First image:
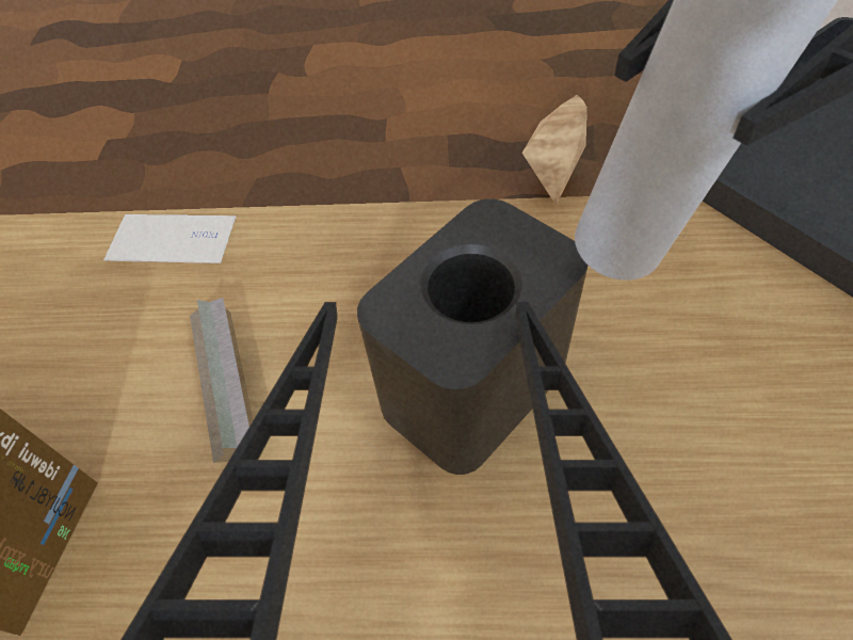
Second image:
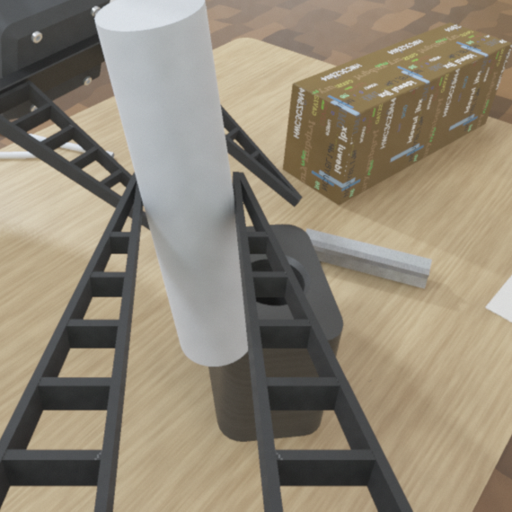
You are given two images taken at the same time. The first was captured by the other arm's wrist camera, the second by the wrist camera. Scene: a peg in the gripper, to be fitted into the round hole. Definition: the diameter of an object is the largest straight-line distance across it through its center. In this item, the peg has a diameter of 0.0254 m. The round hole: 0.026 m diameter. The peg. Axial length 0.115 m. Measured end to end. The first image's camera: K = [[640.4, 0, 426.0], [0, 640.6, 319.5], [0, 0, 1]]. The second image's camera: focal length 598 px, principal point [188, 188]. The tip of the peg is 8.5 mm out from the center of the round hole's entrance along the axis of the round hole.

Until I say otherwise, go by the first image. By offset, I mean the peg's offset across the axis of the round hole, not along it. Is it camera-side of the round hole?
No.
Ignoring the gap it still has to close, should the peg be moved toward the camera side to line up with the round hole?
Yes
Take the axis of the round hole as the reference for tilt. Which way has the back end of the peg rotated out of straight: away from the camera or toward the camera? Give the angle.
Toward the camera, 5°
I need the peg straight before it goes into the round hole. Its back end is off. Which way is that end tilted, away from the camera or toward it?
Toward the camera.
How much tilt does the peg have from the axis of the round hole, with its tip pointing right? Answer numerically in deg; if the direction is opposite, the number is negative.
-8
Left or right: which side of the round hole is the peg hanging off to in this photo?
right
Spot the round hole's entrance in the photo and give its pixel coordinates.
[470, 282]
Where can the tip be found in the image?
[618, 242]
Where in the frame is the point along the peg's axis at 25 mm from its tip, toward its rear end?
[649, 185]
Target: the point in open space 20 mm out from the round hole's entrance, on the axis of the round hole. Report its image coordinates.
[470, 236]
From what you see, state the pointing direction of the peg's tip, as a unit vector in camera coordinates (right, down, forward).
[-0.05, 0.47, 0.88]
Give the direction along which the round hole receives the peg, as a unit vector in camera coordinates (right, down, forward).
[0.06, 0.57, 0.82]
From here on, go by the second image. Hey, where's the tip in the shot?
[216, 335]
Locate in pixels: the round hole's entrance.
[272, 277]
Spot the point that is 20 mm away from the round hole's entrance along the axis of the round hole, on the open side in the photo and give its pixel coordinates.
[276, 239]
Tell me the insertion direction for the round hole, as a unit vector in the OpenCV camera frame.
[0.00, 0.80, 0.60]
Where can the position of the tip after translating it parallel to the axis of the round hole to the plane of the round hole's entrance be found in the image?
[215, 351]
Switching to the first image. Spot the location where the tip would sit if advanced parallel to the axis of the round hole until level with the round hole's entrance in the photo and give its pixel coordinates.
[613, 261]
